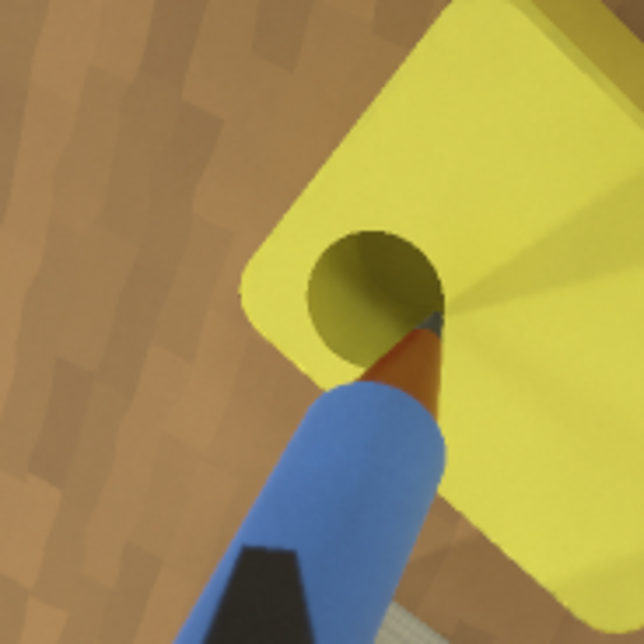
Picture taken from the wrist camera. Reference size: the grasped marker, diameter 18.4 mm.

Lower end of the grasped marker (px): (437, 317)
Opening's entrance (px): (374, 302)
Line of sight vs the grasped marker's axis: 29°
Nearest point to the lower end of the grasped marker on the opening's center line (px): (372, 305)
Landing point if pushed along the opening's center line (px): (439, 314)
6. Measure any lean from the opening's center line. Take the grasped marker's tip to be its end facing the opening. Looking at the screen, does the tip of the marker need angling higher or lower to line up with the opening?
Lower
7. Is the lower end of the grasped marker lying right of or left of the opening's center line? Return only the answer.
Right
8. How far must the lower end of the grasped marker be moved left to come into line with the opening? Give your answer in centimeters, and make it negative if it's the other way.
+0.94
